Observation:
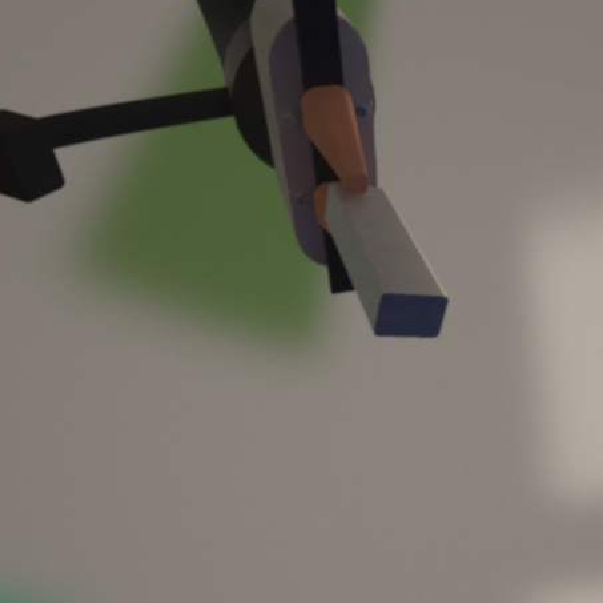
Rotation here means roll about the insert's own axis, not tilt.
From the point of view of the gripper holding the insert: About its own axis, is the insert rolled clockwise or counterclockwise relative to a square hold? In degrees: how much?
Counterclockwise, 14 degrees
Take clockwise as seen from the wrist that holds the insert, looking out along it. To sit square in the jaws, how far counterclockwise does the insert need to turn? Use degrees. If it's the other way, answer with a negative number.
-14
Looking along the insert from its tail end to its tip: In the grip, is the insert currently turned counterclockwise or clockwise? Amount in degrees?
Counterclockwise, 14 degrees
